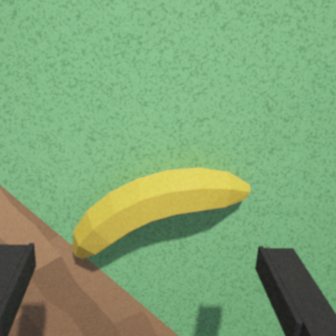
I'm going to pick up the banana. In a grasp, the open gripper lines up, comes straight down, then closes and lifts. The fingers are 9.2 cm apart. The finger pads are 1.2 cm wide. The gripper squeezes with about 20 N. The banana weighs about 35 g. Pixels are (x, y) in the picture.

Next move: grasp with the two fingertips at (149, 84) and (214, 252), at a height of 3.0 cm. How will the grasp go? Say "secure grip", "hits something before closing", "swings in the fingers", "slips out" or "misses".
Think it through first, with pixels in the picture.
Way in: clear.
Between the pads: nothing. They close 0.7 cm short of it.
Answer: misses
